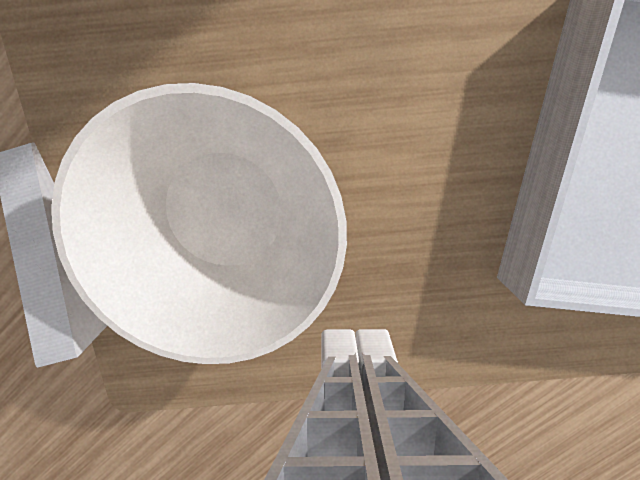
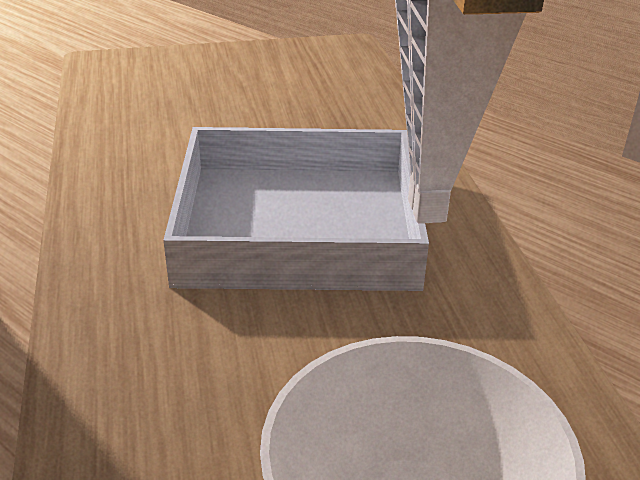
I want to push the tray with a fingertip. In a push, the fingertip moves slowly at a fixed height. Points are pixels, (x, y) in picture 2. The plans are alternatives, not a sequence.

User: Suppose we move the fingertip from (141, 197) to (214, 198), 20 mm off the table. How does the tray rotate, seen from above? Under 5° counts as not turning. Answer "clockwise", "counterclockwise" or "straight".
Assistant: straight

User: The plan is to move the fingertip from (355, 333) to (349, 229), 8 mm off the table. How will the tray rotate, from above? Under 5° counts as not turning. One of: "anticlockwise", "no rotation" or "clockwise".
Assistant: anticlockwise

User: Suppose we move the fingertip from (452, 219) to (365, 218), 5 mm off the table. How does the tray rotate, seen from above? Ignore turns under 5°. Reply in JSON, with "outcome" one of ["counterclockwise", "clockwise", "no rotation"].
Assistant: {"outcome": "no rotation"}

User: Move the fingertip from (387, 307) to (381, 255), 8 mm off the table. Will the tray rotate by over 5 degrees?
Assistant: Yes

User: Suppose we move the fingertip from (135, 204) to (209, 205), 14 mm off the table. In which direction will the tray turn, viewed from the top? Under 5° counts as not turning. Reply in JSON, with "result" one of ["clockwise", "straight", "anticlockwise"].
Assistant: {"result": "straight"}

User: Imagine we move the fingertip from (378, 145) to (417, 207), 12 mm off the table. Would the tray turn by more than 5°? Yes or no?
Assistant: Yes
